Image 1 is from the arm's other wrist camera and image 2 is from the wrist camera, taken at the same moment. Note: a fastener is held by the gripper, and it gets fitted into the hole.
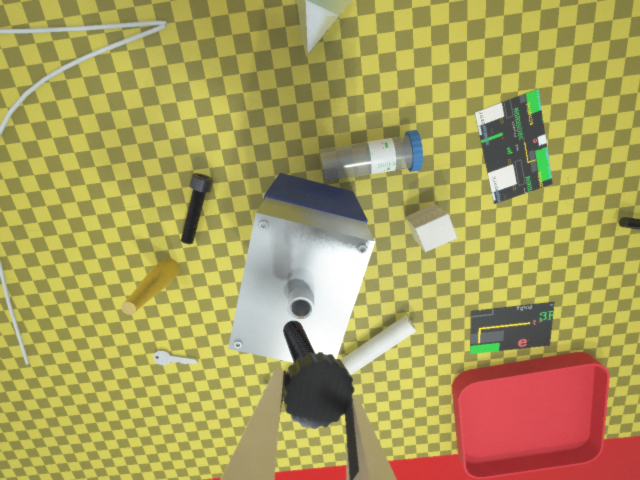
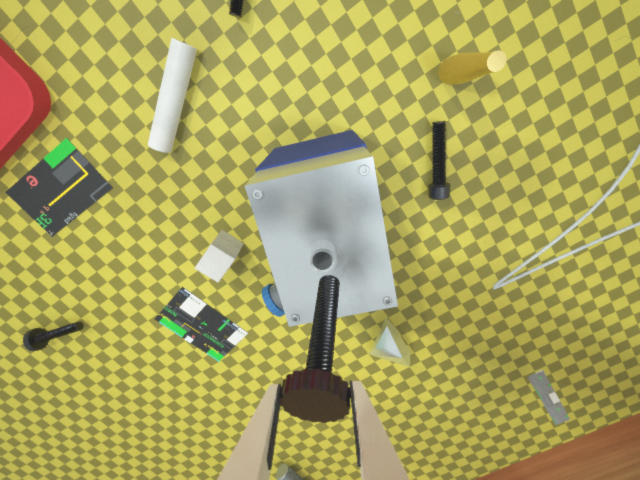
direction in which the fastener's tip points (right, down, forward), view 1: [-0.23, -0.12, 0.97]
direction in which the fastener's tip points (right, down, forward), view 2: [0.11, -0.62, 0.77]
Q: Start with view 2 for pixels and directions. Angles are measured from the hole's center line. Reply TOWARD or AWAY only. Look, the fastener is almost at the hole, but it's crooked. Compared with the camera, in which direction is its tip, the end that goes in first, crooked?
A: TOWARD
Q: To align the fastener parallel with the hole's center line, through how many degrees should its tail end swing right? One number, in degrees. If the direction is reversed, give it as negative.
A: 7
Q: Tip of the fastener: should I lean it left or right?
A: Left.
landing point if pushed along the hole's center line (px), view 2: (328, 261)
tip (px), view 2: (329, 281)
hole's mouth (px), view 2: (322, 261)
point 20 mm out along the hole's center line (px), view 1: (298, 330)
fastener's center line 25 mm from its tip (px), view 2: (324, 325)
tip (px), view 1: (292, 329)
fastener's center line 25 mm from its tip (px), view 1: (301, 351)
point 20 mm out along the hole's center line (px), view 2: (322, 280)
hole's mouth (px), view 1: (300, 309)
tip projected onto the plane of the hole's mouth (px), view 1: (295, 307)
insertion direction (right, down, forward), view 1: [0.00, -0.33, 0.94]
